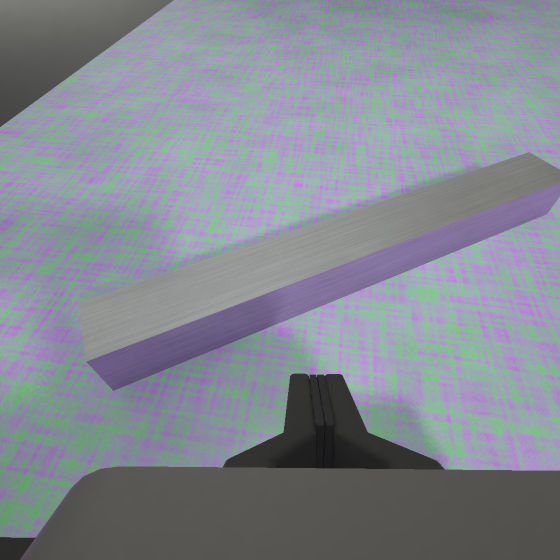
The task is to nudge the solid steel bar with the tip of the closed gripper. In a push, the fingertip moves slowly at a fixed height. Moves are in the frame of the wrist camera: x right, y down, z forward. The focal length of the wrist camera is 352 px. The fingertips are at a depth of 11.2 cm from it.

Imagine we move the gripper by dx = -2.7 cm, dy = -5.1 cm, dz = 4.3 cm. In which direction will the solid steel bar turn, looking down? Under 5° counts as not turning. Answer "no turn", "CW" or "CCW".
CW

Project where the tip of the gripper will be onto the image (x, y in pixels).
(245, 249)

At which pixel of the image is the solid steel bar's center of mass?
(359, 249)

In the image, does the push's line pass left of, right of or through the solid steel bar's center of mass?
Left of it
